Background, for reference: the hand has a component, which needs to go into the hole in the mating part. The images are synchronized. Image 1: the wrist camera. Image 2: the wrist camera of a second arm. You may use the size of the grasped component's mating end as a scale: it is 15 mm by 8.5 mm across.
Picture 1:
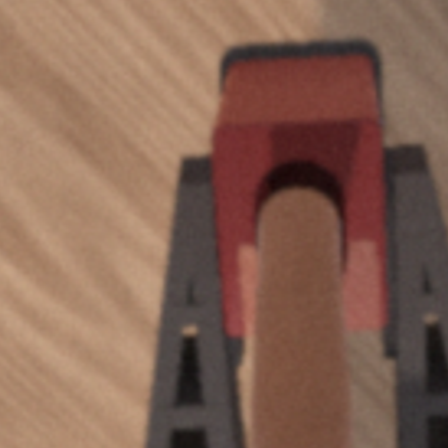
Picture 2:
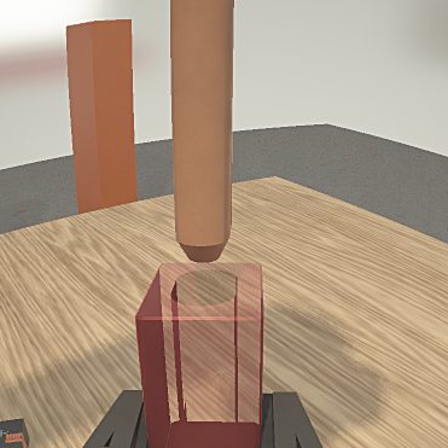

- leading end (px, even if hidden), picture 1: (300, 238)
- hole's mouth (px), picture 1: (300, 230)
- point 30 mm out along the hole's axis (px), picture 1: (297, 328)
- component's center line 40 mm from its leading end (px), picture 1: (302, 424)
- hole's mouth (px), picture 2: (205, 286)
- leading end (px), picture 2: (204, 251)
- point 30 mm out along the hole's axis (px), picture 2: (201, 102)
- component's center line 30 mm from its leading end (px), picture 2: (203, 66)
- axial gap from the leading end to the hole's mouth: 6 mm
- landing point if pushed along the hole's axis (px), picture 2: (205, 284)
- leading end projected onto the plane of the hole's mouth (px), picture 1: (300, 222)
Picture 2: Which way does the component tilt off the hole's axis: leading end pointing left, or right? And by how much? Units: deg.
left, 0.1°
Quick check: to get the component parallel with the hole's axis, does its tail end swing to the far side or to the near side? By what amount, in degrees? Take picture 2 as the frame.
far side, 5.4°
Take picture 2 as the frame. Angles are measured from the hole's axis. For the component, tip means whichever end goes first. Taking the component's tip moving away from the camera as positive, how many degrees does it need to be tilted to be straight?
-5.4°
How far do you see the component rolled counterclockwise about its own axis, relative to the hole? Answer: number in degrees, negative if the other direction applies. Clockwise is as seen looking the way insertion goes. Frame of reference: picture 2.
0.0
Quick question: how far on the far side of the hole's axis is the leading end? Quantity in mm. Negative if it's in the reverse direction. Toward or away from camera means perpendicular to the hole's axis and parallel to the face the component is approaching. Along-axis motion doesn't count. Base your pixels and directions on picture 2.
1
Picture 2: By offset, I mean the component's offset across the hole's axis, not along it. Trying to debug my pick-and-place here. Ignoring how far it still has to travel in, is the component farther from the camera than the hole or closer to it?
Farther
